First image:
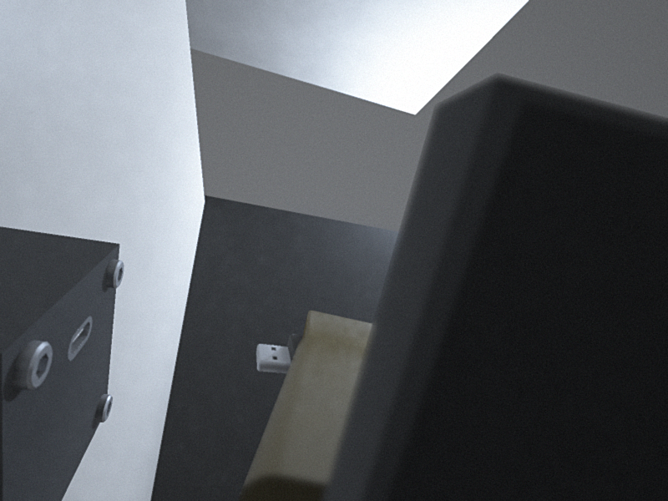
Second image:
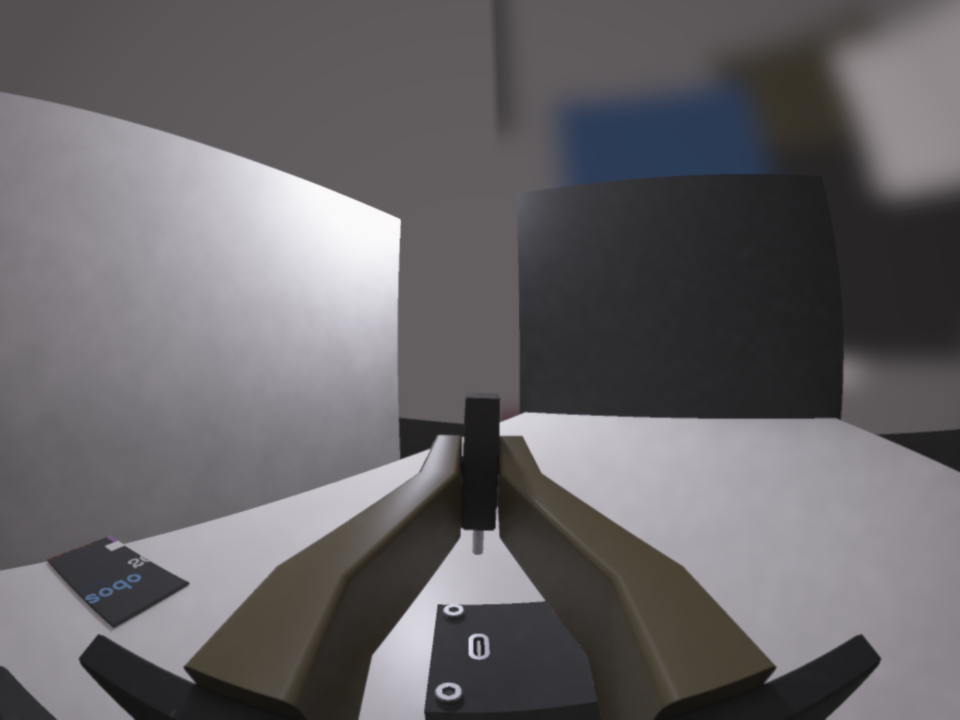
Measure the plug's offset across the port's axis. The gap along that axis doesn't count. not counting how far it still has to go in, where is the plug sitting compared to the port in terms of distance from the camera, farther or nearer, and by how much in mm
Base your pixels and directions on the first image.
nearer, 2 mm

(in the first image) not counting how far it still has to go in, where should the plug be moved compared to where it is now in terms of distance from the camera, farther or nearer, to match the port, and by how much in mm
farther, 2 mm

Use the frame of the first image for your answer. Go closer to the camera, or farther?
Farther.

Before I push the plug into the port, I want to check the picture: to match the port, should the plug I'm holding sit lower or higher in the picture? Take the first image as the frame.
higher
